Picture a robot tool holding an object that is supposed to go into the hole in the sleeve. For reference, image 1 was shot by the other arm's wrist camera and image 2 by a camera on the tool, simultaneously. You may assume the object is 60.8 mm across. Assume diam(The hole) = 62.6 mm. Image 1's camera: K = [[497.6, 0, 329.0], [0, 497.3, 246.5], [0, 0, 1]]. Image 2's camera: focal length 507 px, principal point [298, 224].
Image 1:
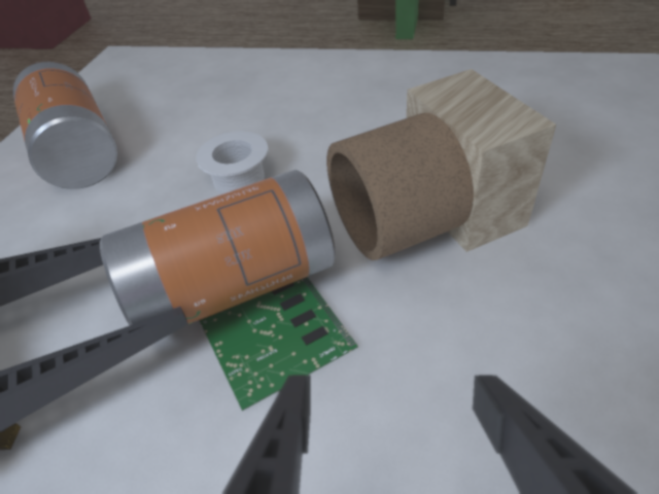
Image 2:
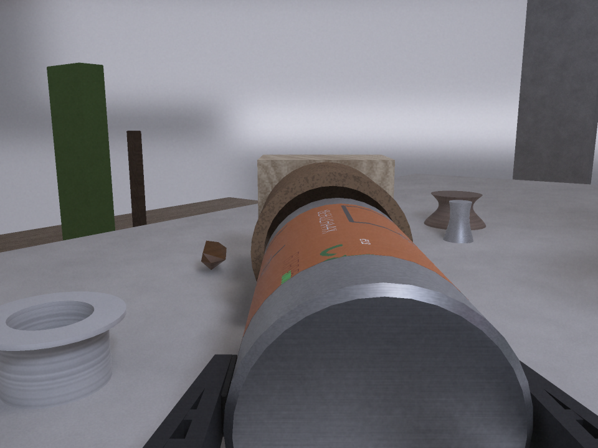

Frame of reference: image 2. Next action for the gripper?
It's lined up and straight, so slide it straight in.
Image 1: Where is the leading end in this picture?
[314, 217]
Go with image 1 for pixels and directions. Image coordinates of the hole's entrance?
[352, 202]
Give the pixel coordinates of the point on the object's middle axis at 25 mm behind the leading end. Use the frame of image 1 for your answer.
[275, 232]
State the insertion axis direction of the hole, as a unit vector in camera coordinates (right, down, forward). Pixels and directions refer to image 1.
[0.91, -0.35, 0.24]
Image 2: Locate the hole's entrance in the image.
[332, 253]
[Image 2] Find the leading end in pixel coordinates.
[336, 270]
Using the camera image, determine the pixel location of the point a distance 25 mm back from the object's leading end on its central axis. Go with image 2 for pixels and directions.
[341, 289]
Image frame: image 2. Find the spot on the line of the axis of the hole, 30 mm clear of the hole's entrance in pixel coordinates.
[336, 272]
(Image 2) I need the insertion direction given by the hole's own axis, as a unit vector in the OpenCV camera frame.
[0.00, -0.20, 0.98]
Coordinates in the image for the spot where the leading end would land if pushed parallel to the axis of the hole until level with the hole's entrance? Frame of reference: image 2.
[332, 254]
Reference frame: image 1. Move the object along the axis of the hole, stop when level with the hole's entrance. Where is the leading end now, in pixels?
[352, 203]
